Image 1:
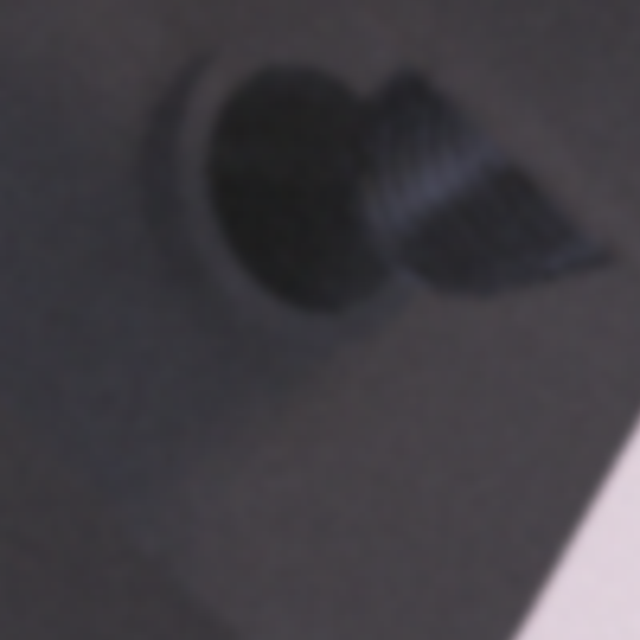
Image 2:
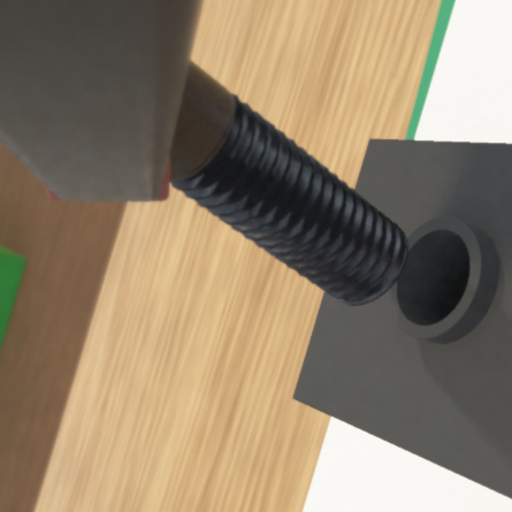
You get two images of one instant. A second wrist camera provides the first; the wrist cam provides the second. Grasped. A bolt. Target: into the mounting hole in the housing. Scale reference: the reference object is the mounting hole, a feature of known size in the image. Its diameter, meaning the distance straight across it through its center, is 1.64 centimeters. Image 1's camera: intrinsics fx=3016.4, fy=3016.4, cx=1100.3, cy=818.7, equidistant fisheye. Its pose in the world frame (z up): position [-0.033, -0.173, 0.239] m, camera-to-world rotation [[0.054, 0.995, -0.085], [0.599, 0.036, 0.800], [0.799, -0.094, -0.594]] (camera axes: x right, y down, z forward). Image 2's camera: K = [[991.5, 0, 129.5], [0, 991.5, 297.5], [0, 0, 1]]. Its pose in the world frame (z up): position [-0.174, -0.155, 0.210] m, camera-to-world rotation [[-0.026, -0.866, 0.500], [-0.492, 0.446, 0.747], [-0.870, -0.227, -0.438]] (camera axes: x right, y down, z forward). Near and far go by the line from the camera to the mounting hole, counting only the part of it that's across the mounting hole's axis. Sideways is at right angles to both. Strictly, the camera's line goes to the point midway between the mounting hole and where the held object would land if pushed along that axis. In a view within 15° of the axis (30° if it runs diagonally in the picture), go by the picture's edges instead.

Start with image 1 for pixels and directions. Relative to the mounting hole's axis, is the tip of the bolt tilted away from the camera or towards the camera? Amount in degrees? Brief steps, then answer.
Tip at (456, 175)
10 mm back along its center line: (535, 149)
If it were straight, that would be at (567, 135)
The difference has a component of 30.9 px towards the camera
At about 11.8 px/mm, that's 30.9 / 11.8 = 2.6 mm
Its tail end leans asin(2.6 / 10) = 15° that way, so its tip points away from the camera
Answer: Away, 15°
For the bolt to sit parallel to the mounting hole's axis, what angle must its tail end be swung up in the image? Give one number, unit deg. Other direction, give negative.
0
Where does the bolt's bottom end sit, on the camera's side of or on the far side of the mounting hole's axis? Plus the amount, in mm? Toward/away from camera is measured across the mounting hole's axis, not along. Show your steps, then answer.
Image 1: tip at (456, 175), mounting hole at (309, 187)
Image 2: tip at (369, 264), mounting hole at (431, 277)
Let g be the gap along the axis, d the offset away from image 1's camera, and s the offset downward in image 1
s ≈ 2.5 mm
In image 1 it looks 8.6 mm out along the axis: 0.66 g + 0.75 d - 0.01 s = 8.6
In image 2 it looks 1.1 mm across the axis (down is positive): 0.92 d - 0.39 s = 1.1
Solving: g = 10.5 mm, d = 2.3 mm
Answer: Far side, 2.3 mm
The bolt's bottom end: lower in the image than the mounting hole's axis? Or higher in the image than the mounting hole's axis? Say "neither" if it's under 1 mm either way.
Lower
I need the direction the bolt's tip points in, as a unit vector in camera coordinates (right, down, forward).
[-0.64, -0.02, 0.77]
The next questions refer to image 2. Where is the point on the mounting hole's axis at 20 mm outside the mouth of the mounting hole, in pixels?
(337, 247)
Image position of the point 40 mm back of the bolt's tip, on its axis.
(201, 139)
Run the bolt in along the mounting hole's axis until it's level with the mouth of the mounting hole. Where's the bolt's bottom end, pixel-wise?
(417, 279)
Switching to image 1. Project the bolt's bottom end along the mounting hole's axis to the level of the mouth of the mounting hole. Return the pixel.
(348, 215)
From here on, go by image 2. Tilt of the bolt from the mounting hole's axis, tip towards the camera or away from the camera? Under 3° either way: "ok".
Away
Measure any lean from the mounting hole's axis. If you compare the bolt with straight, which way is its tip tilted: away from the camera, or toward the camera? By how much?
Away from the camera, 6 degrees
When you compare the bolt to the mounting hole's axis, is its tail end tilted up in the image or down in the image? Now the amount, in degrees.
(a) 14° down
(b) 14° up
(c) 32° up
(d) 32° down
b
